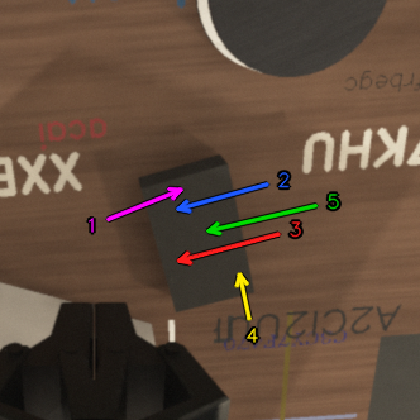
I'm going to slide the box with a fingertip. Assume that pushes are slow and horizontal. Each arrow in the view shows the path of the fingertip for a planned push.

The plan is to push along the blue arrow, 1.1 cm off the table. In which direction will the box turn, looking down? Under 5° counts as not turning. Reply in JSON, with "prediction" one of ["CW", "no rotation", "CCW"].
{"prediction": "CCW"}
